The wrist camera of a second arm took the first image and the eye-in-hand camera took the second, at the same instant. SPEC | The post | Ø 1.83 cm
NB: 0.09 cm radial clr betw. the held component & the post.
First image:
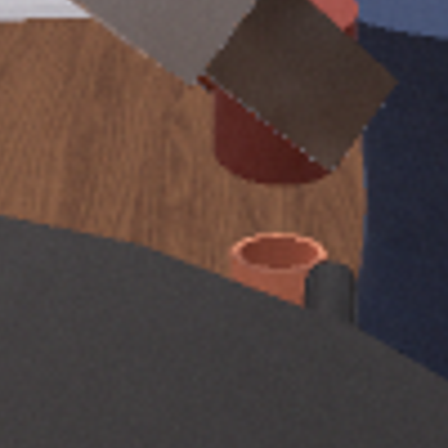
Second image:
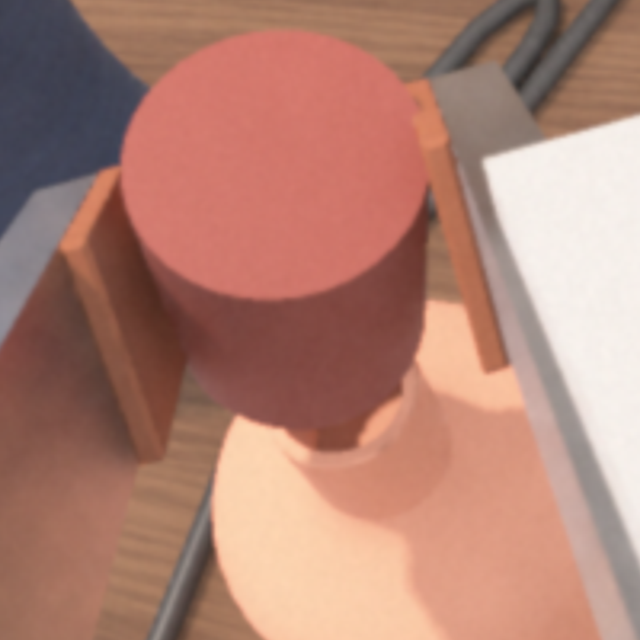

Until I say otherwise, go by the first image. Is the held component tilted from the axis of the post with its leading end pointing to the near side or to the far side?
far side
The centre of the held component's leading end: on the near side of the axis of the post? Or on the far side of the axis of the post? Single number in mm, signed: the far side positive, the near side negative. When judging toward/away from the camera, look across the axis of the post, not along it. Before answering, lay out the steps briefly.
The first image: leading end at (278, 149), post at (278, 252)
The second image: leading end at (301, 312), post at (337, 389)
Let g be the gap along the axis, d the offset away from the first image's camera, and s the offset to the right in the first image
s ≈ -0.5 mm
In the first image it looks 18.7 mm out along the axis: 0.91 g + 0.4 d = 18.7
In the second image it looks 1.3 mm across the axis (right is positive): -0.59 d + 0.81 s = 1.3
Solving: g = 21.8 mm, d = -2.9 mm
Answer: -2.9
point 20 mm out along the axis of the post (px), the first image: (280, 153)
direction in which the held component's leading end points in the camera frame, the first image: [-0.09, 0.81, 0.59]
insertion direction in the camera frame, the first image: [-0.04, 0.92, 0.38]
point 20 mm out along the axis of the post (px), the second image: (282, 309)
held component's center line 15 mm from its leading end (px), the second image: (289, 243)
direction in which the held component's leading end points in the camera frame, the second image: [0.06, 0.44, 0.90]
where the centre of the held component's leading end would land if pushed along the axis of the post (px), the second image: (359, 399)
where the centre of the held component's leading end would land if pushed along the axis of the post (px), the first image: (275, 258)
